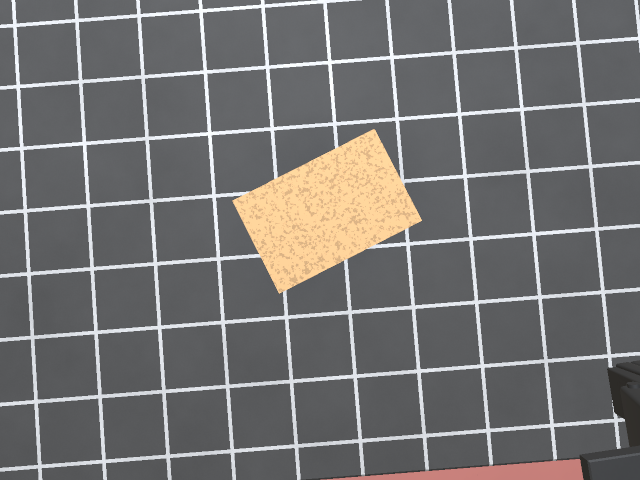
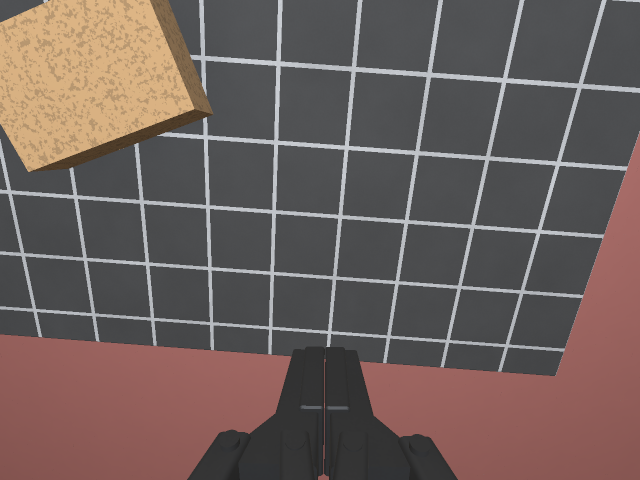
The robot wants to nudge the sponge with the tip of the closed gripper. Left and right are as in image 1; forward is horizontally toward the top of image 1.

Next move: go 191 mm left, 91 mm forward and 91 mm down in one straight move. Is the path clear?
No
